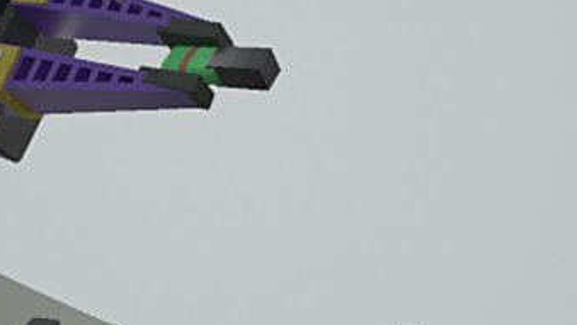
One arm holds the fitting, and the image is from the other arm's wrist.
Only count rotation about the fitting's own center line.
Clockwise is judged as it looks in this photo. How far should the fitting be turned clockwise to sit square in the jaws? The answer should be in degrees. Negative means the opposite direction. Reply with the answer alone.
-16
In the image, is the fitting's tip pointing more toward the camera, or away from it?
toward
